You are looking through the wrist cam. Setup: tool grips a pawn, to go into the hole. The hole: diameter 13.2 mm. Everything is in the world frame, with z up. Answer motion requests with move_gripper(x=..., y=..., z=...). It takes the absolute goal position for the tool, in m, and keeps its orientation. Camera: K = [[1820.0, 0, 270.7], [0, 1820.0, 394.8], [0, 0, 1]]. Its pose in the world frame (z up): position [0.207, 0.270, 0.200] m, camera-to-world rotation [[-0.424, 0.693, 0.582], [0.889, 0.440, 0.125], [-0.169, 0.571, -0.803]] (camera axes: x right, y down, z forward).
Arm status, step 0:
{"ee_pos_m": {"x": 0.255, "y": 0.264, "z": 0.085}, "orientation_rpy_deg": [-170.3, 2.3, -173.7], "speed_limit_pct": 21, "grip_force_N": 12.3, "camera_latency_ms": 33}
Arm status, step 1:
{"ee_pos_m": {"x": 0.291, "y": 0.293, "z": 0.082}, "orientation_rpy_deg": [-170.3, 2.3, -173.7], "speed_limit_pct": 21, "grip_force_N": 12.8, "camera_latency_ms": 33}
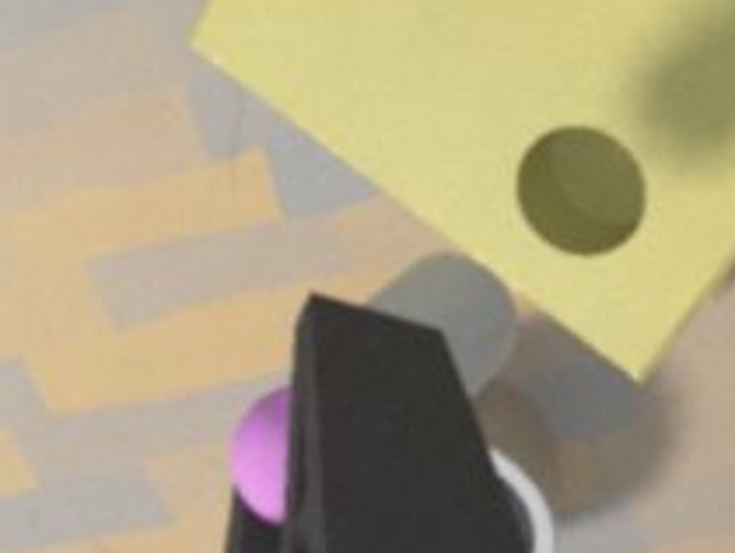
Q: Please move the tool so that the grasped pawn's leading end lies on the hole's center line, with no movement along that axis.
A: move_gripper(x=0.284, y=0.294, z=0.082)
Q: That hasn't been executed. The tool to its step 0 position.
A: move_gripper(x=0.255, y=0.264, z=0.085)
